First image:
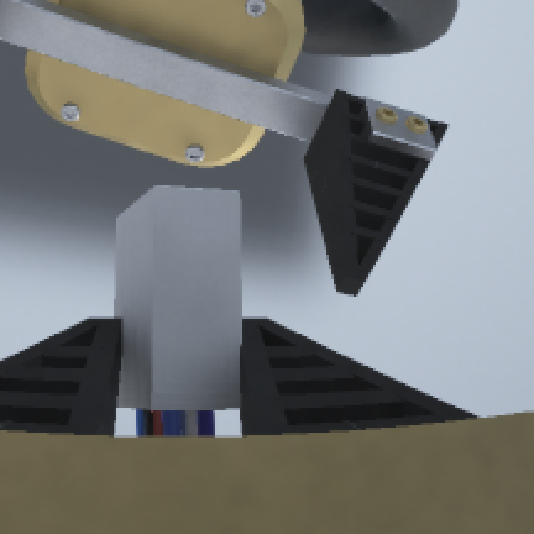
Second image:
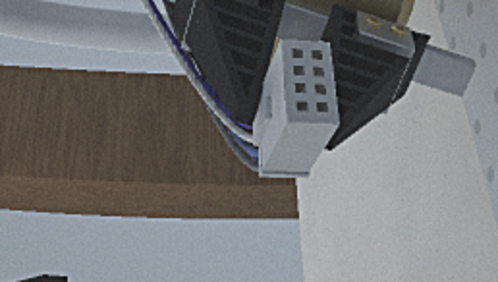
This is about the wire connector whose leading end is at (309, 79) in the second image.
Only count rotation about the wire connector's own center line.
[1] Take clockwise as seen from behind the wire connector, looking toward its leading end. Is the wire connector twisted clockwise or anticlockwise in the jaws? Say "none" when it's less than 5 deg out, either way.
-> clockwise
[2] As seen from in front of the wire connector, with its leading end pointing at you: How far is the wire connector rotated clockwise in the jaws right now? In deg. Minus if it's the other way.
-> -17
